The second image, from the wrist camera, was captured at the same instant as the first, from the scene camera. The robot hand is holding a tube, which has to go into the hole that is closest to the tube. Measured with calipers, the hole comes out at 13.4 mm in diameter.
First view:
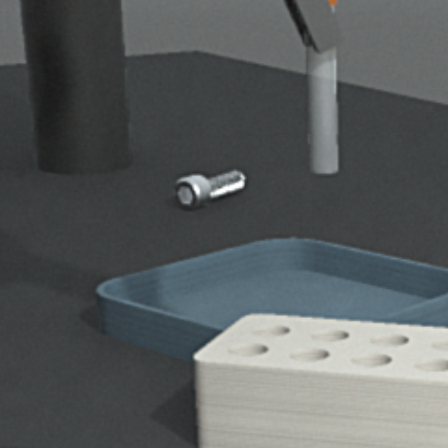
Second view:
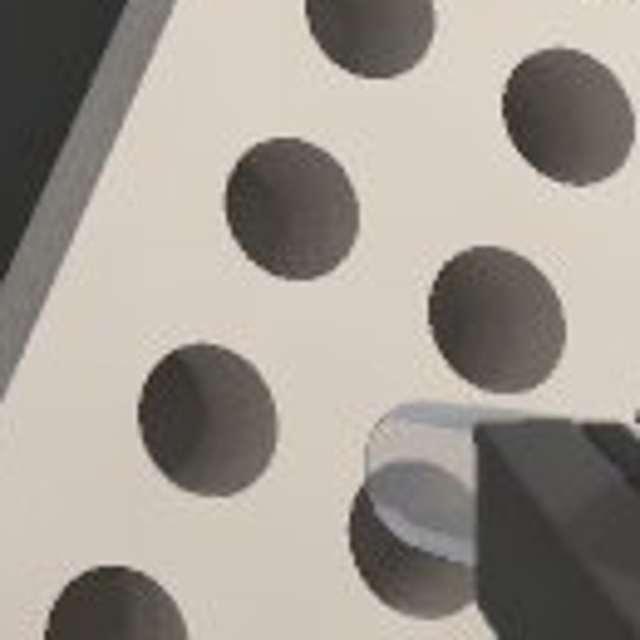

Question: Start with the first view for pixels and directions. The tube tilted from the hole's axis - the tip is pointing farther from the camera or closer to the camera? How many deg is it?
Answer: 0 deg
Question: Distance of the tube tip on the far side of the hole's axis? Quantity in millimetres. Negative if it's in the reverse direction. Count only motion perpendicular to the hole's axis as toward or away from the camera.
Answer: -0.6
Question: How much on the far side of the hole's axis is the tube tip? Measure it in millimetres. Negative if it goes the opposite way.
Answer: -0.6
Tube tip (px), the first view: (323, 171)
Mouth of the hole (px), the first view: (329, 335)
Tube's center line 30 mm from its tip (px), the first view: (321, 81)
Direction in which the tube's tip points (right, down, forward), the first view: [-0.02, 0.95, 0.30]
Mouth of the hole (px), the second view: (208, 419)
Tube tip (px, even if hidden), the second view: (427, 474)
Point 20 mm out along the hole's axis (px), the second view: (266, 430)
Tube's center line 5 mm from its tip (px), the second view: (454, 479)
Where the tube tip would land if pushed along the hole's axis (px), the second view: (213, 430)
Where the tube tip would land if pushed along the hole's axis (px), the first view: (327, 336)
